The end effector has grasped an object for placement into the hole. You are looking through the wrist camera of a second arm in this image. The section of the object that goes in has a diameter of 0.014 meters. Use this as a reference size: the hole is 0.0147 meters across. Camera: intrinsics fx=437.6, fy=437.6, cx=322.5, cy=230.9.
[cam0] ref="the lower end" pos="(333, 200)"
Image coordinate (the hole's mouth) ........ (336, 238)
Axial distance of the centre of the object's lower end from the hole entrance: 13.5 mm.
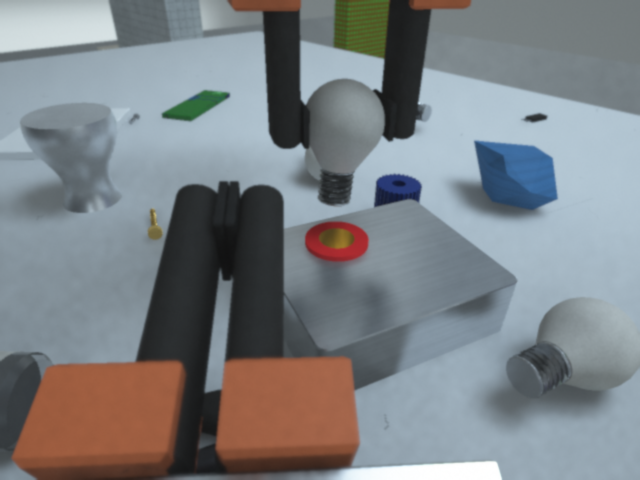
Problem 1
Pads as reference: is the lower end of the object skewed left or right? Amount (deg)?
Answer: left, 7 degrees
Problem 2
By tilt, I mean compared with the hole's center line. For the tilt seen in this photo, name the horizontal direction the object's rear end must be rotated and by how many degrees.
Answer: Left, 5°
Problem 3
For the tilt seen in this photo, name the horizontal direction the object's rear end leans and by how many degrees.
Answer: Right, 5°
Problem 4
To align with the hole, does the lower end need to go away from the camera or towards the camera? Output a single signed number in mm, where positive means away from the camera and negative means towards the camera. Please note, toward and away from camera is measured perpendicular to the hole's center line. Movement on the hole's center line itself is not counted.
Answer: -7.4
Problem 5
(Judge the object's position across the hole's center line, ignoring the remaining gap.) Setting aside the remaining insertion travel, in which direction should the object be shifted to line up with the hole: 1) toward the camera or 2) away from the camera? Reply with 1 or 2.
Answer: 1
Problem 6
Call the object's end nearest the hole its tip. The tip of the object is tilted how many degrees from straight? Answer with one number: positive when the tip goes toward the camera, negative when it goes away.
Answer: +8°
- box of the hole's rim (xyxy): [319, 228, 354, 248]
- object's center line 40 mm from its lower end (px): (346, 100)
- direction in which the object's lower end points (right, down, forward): [-0.10, 0.90, 0.43]
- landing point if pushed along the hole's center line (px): (332, 228)
